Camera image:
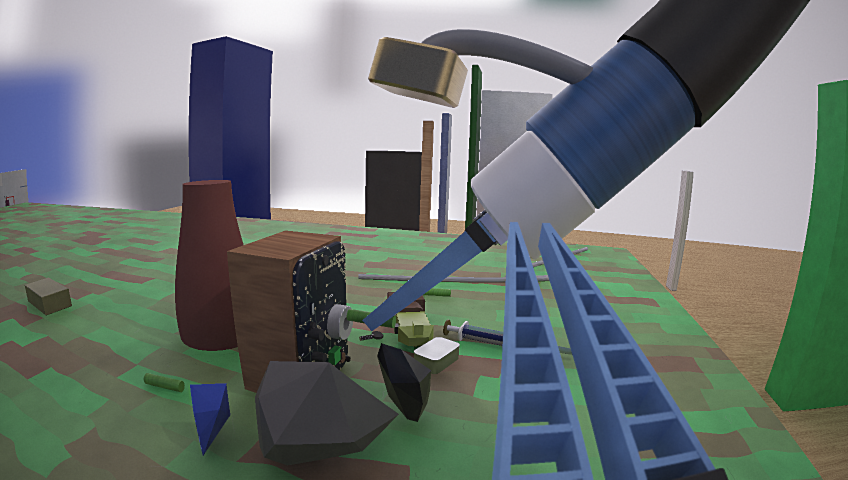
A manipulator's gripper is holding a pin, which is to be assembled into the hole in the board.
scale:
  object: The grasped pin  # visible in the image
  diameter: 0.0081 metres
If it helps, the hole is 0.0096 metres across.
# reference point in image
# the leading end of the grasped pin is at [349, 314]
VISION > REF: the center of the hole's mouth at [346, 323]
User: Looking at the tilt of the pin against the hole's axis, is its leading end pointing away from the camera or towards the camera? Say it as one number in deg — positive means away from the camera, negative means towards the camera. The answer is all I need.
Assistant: 0.0
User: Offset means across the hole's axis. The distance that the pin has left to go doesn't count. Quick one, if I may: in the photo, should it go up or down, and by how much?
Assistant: Down, 5.9 mm
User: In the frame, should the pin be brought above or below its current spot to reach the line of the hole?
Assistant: Below
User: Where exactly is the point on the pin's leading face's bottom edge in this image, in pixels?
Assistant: [348, 320]
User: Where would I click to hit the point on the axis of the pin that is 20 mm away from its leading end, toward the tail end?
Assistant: [377, 319]
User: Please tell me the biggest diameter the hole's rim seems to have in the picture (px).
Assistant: 14
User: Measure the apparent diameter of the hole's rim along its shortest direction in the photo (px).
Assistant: 6
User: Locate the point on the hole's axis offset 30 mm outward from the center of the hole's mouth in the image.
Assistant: [388, 330]
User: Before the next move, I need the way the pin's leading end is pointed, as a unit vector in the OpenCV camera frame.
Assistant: [-0.96, -0.09, 0.25]
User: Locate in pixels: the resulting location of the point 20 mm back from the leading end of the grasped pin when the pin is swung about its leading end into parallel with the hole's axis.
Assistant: [377, 319]
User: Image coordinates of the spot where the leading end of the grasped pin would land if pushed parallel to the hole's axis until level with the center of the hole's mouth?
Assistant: [347, 314]
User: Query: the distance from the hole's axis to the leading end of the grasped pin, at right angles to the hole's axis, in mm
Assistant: 6.0
